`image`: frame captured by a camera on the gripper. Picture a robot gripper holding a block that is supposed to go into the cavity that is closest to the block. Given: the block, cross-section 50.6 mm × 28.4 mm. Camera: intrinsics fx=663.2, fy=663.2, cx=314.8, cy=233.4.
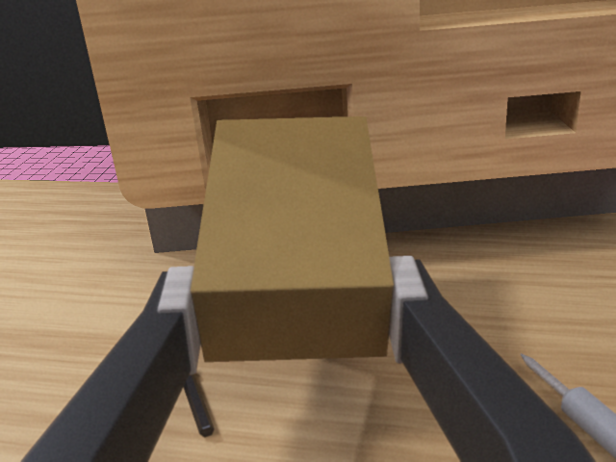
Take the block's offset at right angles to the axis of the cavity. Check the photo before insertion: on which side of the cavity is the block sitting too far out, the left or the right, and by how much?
The right, 6 mm
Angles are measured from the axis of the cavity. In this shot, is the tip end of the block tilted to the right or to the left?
It's tilted to the right.
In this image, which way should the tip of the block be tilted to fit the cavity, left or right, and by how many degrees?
Left, 2 degrees
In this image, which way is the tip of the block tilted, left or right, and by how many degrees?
Right, 2 degrees
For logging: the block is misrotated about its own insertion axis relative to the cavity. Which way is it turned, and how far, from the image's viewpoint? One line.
clockwise 3 degrees
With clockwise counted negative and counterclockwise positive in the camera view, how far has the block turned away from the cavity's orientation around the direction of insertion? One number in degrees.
-3°
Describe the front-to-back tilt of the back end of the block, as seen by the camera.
Leaning away from the camera
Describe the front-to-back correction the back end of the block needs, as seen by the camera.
Leaning toward the camera
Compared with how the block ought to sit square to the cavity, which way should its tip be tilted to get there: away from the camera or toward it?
Away from the camera
